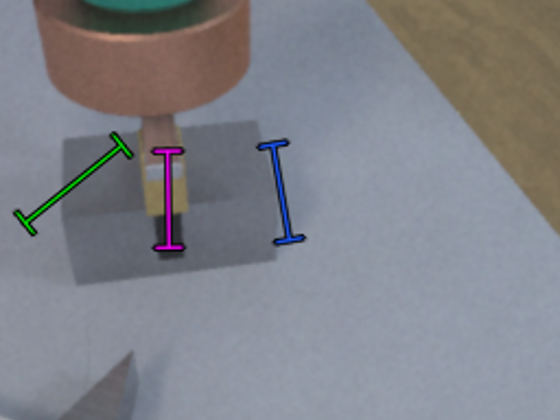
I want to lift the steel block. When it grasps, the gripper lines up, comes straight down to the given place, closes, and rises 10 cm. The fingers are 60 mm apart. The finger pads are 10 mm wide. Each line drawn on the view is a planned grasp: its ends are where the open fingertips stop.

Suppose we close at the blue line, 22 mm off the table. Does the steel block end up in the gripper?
No.
